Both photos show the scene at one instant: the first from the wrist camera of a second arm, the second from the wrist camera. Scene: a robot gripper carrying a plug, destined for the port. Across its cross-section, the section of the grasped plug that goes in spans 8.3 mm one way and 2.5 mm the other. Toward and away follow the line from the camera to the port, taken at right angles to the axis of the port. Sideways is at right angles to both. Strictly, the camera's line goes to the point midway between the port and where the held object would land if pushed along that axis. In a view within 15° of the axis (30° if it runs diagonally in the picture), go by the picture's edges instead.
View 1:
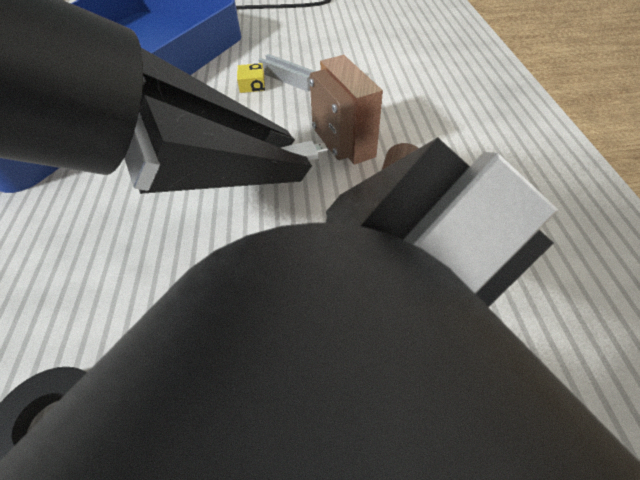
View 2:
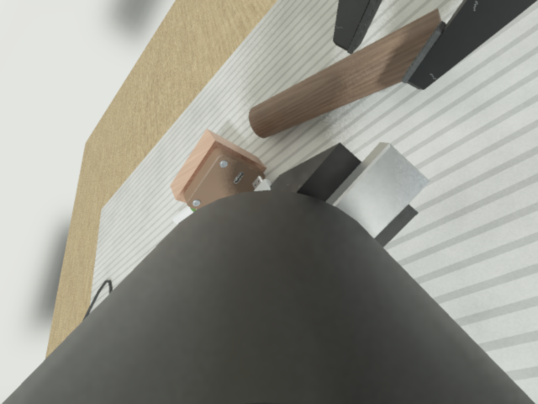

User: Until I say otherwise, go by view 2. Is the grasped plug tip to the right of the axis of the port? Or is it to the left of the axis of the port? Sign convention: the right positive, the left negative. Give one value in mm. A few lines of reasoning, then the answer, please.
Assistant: Tip at (256,180), port at (238,177)
Gap along the axis ≈ 7.8 mm
Pushed straight in, it lands at (251,174)
Its miss has a component of 12.6 px to the right
Scale that way ≈ 1.46 px/mm
Offset = 12.6 / 1.46 = 8.6 mm
Answer: +8.6
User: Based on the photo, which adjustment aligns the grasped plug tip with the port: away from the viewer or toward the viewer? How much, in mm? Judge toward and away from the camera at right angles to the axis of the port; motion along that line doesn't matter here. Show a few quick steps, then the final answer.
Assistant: View 2: tip at (256,180), port at (238,177)
View 1: tip at (325,146), port at (332,128)
Let g be the gap along the axis, d the offset away from view 2's camera, and s the offset to the right in view 2
s ≈ 8.6 mm
In view 2 it looks 8.2 mm out along the axis: 0.66 g + 0.75 d - 0.03 s = 8.2
In view 1 it looks 7.1 mm out along the axis: 0.93 g + 0.31 d - 0.18 s = 7.1
Solving: g = 7.8 mm, d = 4.4 mm
Answer: Toward, 4.4 mm
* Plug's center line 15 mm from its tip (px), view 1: (302,152)
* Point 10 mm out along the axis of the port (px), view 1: (318,132)
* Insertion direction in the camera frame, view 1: [0.91, -0.35, 0.24]
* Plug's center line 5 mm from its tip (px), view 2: (259,185)
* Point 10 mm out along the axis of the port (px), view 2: (244,186)
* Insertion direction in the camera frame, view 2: [-0.46, -0.61, 0.65]
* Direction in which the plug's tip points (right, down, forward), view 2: [-0.39, -0.69, 0.61]
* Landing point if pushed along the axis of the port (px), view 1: (337,143)
